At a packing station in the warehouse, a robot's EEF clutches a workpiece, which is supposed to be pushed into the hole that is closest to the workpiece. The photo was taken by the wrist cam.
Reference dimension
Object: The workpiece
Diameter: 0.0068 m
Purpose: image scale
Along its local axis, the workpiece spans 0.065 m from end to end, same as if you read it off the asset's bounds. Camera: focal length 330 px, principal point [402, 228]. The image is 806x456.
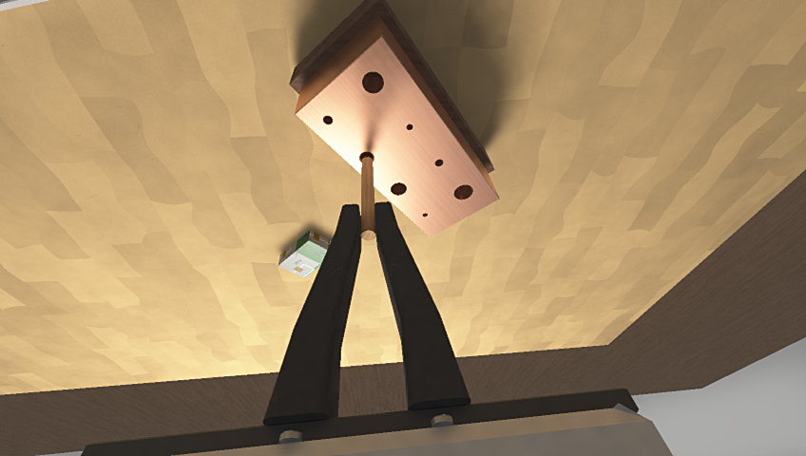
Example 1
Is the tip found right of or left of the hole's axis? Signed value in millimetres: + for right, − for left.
0.1

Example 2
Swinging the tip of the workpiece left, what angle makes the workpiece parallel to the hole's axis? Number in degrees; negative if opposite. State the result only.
0.8

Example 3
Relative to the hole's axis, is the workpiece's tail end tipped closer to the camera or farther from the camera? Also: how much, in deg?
Closer, 5.6°

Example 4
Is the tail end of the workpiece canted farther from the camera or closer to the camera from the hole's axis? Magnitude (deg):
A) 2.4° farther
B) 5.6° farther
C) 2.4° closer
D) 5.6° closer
D

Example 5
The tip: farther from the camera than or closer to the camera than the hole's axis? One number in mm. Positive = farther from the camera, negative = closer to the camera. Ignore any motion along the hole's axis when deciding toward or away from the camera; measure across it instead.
-0.1
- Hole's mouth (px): [366, 158]
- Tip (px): [367, 161]
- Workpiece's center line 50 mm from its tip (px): [368, 214]
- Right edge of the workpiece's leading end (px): [373, 161]
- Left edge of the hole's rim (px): [360, 158]
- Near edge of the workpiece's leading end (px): [367, 156]
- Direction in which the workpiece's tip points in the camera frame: [-0.09, -0.65, 0.76]
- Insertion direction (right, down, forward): [-0.10, -0.72, 0.69]
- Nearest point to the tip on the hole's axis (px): [367, 162]
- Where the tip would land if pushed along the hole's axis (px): [367, 157]
